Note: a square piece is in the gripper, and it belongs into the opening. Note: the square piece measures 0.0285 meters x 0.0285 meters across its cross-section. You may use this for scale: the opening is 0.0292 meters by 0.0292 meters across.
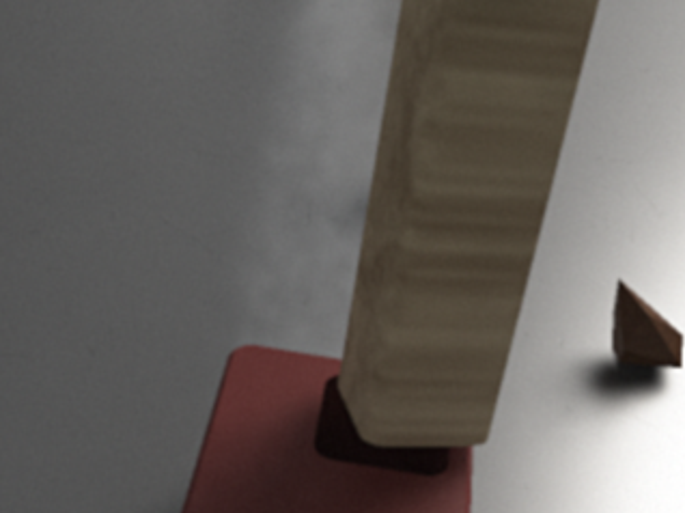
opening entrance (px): (384, 423)
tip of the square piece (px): (411, 410)
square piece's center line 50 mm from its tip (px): (457, 191)
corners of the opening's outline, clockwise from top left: (326, 371), (452, 392), (447, 479), (310, 456)
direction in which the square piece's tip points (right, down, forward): [-0.14, 0.83, 0.53]
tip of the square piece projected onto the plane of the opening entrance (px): (408, 421)
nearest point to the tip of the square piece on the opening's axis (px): (386, 412)
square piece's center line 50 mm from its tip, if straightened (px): (454, 210)
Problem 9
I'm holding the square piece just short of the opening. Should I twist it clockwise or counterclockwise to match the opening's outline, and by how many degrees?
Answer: Clockwise, 18.4 degrees.
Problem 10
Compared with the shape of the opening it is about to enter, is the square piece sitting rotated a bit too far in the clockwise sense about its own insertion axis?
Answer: No
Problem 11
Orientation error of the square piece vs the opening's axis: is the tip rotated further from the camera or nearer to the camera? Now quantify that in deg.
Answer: nearer, 10.1 deg
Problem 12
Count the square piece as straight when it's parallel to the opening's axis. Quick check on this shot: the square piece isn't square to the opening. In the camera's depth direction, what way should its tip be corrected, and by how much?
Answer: Away from the camera, 10.1°
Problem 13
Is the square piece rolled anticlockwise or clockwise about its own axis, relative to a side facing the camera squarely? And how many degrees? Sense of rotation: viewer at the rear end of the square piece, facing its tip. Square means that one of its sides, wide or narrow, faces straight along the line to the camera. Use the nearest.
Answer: anticlockwise, 22.3 deg
